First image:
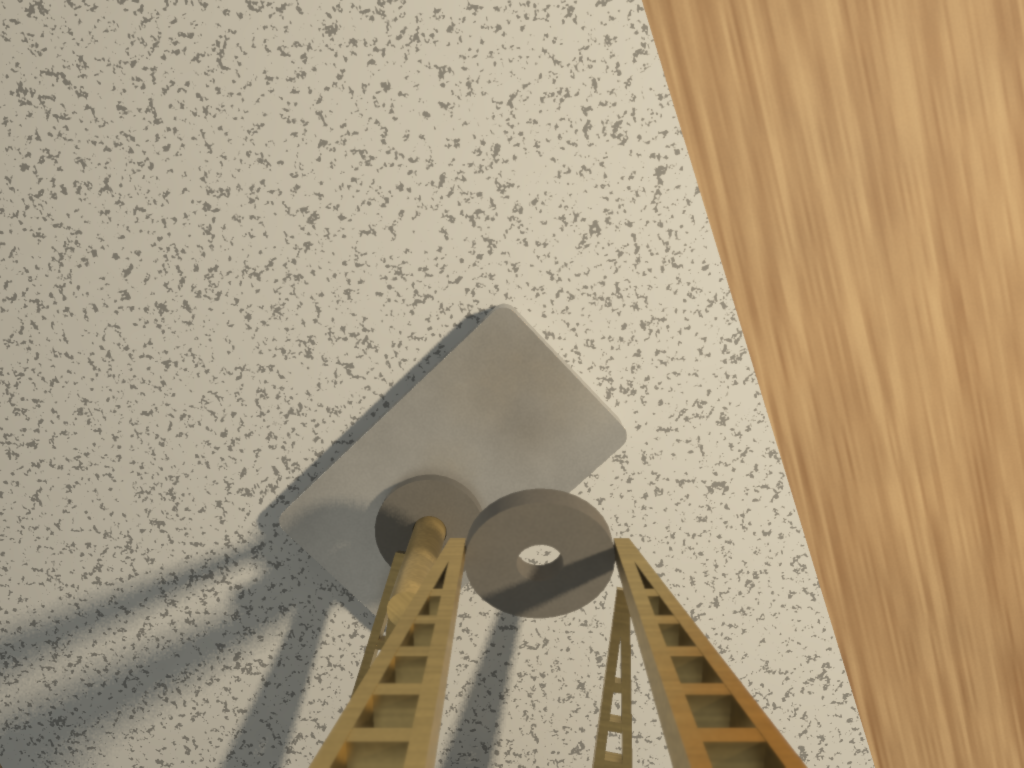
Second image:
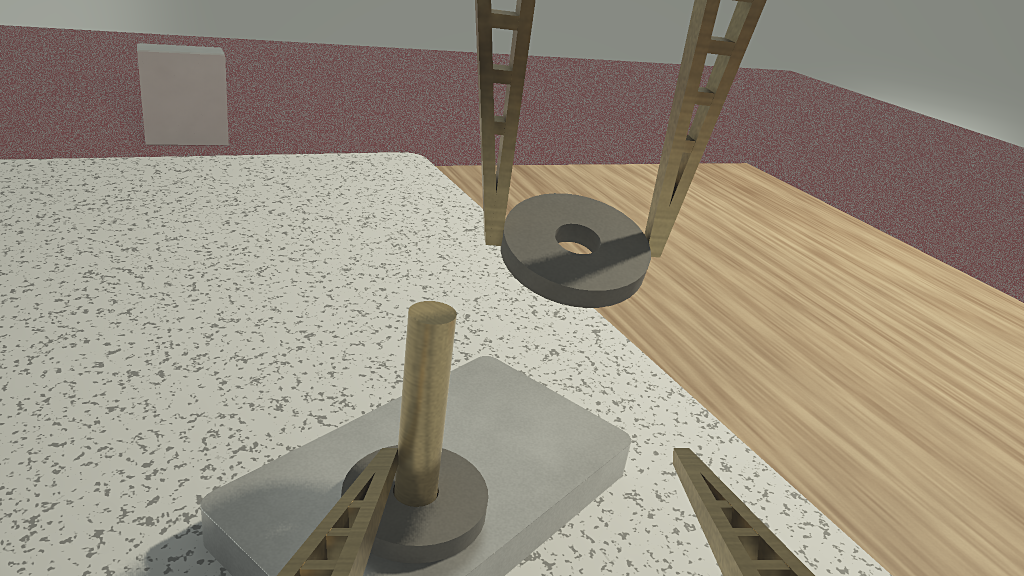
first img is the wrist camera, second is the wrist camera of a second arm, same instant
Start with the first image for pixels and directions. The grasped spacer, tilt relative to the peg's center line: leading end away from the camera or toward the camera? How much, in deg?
Toward, 16 deg
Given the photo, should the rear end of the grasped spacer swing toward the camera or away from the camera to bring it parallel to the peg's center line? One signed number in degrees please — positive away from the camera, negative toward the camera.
-16
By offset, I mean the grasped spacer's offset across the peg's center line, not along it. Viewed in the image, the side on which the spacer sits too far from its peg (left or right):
Right
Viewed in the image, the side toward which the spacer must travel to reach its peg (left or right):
Left
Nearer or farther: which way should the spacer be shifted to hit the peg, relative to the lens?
Farther
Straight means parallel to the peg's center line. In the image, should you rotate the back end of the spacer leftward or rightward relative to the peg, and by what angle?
Leftward, 3°
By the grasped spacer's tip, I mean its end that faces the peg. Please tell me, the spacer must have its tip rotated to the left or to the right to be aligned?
To the right.
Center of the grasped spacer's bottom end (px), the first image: (539, 547)
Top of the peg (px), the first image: (407, 610)
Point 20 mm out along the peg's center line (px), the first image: (395, 652)
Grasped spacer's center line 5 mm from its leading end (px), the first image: (539, 560)
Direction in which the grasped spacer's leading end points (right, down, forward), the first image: [-0.01, -0.47, 0.88]
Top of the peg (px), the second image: (432, 312)
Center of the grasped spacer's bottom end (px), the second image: (572, 256)
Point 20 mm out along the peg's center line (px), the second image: (440, 231)
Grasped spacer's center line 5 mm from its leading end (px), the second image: (577, 241)
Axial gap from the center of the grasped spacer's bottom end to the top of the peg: 0.7 cm
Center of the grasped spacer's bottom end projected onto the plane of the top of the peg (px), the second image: (568, 279)
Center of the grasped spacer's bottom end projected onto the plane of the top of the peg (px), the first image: (538, 536)
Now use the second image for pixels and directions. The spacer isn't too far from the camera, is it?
Yes, it is.
